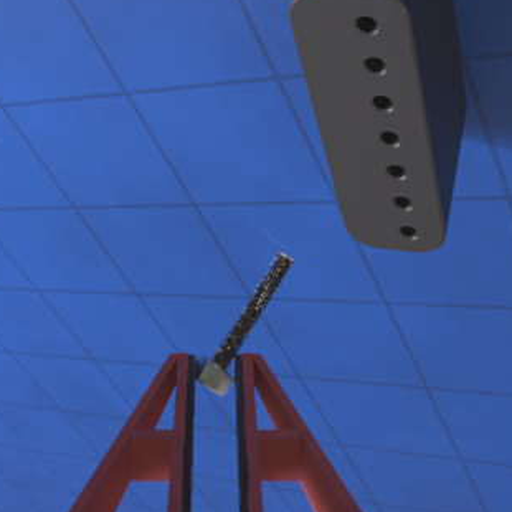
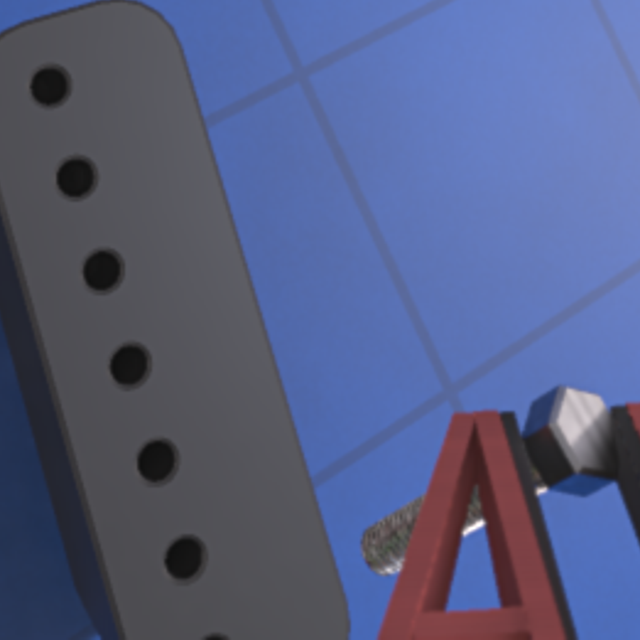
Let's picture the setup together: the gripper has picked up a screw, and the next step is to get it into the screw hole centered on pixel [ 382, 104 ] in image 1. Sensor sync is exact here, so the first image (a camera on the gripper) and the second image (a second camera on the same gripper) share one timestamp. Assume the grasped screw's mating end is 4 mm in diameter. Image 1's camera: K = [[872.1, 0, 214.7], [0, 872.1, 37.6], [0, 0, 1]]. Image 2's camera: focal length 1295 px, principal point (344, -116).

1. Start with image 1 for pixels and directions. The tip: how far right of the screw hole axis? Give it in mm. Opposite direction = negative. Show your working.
Tip at (287, 256), screw hole at (382, 104)
Gap along the axis ≈ 42.8 mm
Pushed straight in, it lands at (339, 94)
Its miss has a component of 44.3 px left
Scale that way ≈ 4.76 px/mm
Offset = 44.3 / 4.76 = 9.3 mm
Final answer: -9.3

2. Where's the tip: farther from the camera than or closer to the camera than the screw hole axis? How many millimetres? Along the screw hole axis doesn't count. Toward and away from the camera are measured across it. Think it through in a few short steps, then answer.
Image 1: tip at (287, 256), screw hole at (382, 104)
Image 2: tip at (378, 550), screw hole at (156, 462)
Let g be the gap along the axis, d the offset away from image 1's camera, and s the offset to the right in image 1
s ≈ -9.3 mm
In image 1 it looks 30.9 mm out along the axis: 0.71 g + 0.7 d + 0.02 s = 30.9
In image 2 it looks 18.4 mm out along the axis: 0.28 g - 0.62 d - 0.74 s = 18.4
Solving: g = 43.0 mm, d = 0.8 mm
Final answer: Farther, 0.8 mm

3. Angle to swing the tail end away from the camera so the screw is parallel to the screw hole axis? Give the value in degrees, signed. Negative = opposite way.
-30
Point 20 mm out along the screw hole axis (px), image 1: (363, 174)
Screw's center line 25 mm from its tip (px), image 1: (209, 378)
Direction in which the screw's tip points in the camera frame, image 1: [0.56, -0.80, 0.21]
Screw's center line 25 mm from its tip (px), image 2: (580, 436)
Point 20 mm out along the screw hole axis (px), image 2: (200, 503)
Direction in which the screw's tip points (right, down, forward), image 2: [-0.56, 0.61, 0.56]
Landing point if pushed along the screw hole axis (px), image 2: (239, 451)

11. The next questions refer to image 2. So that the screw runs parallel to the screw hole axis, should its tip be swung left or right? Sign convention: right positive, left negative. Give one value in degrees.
17

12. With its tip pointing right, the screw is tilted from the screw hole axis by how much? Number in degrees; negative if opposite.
-17

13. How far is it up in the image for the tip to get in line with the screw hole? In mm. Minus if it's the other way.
-0.5

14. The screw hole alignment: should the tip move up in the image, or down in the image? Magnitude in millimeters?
Down, 0.5 mm
